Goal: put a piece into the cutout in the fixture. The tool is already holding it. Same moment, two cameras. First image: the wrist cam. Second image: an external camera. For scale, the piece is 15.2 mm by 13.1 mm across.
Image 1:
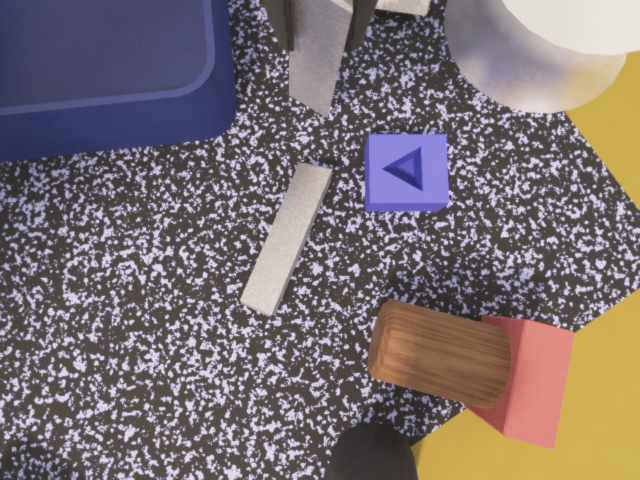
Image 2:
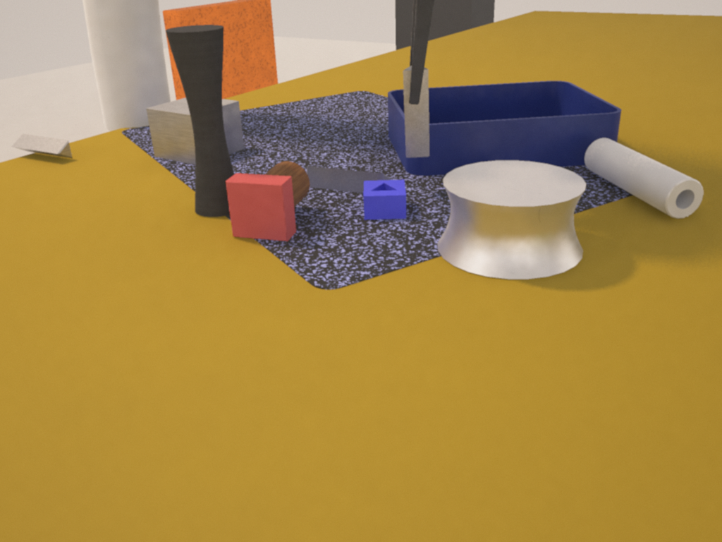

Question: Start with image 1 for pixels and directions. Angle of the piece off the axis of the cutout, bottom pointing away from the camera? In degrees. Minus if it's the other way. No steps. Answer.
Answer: +1
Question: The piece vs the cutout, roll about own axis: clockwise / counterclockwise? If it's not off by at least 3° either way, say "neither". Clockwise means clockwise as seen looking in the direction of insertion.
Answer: neither
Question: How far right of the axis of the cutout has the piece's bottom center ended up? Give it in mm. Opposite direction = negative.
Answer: -38.3
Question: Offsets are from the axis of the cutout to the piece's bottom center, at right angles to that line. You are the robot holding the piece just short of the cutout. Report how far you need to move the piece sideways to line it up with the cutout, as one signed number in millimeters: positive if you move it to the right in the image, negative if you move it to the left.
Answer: +38.3 mm
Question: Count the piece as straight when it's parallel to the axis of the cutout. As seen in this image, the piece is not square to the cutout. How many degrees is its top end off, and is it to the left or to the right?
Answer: 5 degrees, to the right
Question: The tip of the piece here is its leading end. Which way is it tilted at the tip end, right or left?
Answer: left
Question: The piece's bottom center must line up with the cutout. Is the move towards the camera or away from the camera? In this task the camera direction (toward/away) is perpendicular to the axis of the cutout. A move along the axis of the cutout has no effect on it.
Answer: towards
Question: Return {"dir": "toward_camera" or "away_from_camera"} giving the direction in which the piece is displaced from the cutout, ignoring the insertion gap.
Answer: {"dir": "away_from_camera"}
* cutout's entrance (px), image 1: (408, 168)
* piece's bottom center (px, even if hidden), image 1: (314, 97)
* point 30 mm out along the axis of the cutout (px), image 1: (430, 136)
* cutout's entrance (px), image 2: (384, 187)
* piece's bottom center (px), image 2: (417, 155)
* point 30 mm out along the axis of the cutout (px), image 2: (383, 139)
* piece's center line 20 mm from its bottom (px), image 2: (416, 125)
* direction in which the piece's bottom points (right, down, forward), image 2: [0.07, 0.86, 0.51]
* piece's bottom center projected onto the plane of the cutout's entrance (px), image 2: (417, 169)
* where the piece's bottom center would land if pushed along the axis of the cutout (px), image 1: (314, 109)
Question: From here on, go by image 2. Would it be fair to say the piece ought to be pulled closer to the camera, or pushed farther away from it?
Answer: pulled
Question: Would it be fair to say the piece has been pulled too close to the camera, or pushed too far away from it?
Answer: pushed
